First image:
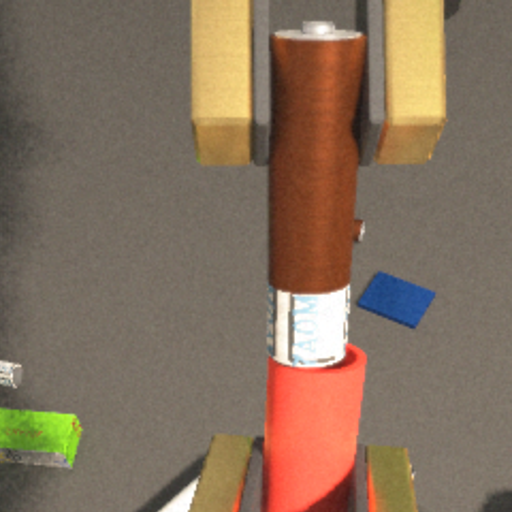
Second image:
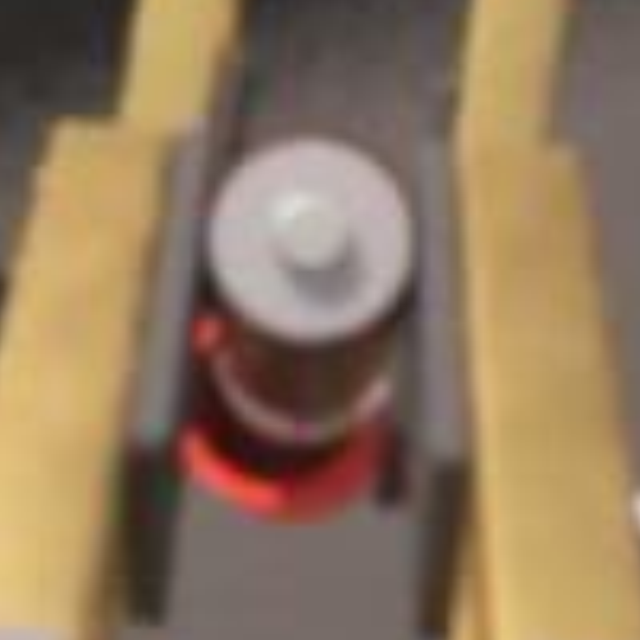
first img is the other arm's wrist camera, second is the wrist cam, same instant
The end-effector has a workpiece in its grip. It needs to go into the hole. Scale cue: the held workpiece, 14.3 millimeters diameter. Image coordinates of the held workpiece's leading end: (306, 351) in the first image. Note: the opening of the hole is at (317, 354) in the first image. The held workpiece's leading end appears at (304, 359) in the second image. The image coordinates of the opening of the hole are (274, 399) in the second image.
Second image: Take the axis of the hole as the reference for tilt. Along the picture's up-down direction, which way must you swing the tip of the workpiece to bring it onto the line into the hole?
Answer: Upward
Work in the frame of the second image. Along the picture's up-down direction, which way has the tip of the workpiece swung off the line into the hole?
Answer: Downward
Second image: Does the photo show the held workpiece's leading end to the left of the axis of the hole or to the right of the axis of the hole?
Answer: Right
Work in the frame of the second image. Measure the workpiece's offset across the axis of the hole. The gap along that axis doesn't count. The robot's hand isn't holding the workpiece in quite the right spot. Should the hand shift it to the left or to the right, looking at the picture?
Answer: It should shift it to the left.
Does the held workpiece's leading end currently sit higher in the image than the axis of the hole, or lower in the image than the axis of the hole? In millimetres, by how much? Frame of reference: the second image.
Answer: Higher, 3.2 mm
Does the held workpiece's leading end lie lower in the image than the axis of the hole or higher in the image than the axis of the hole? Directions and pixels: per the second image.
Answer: Higher
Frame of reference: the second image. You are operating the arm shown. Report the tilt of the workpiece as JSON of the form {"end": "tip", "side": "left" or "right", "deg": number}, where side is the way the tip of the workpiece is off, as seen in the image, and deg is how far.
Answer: {"end": "tip", "side": "left", "deg": 3}
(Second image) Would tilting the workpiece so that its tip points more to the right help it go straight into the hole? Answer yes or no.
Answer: yes
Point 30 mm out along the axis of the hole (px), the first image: (331, 184)
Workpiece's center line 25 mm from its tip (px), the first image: (311, 210)
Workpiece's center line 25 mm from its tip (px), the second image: (307, 306)
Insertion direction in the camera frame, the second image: [0.08, 0.12, 0.99]
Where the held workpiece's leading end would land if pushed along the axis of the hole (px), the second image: (305, 361)
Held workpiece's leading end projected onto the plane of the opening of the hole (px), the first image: (305, 360)
